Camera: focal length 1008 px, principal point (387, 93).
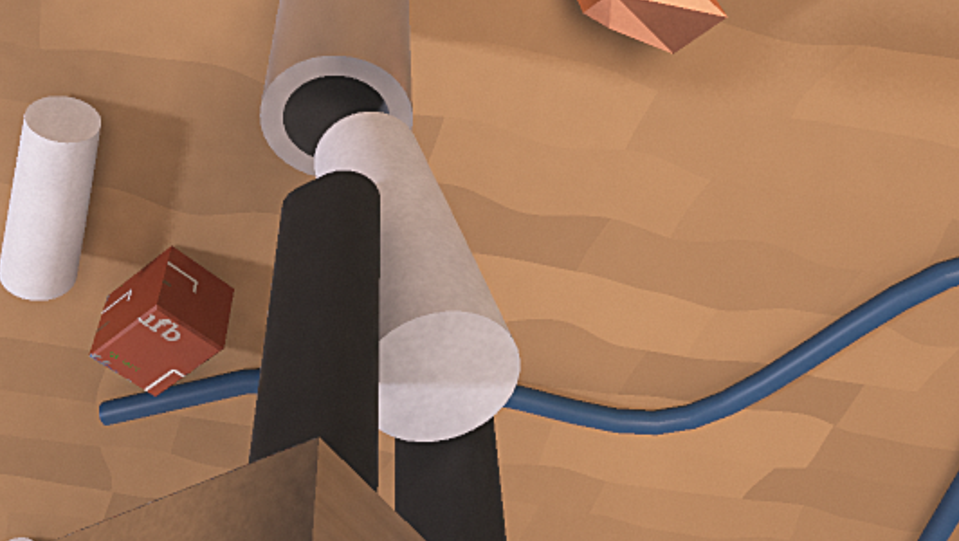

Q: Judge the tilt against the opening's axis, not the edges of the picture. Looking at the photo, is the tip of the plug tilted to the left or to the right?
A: To the left.

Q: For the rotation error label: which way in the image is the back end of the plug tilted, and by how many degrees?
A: Right, 10°

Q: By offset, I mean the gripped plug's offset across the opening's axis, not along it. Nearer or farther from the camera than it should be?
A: nearer

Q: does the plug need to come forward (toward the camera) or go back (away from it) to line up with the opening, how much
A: back, 3 mm

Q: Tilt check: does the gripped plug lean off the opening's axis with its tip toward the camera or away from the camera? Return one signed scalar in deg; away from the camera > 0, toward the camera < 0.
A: 9

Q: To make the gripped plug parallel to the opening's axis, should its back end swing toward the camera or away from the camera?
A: away
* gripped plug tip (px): (366, 158)
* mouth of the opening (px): (336, 119)
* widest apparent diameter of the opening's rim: 107 px
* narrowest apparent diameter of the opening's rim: 86 px
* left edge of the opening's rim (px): (282, 117)
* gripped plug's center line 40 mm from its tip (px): (434, 363)
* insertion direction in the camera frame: [0.00, -0.57, 0.82]
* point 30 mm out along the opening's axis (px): (326, 269)
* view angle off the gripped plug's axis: 31 degrees
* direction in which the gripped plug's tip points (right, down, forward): [-0.18, -0.44, 0.88]
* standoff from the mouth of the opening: 1.2 cm
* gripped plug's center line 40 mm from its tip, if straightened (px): (360, 409)
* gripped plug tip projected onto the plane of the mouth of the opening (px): (368, 106)
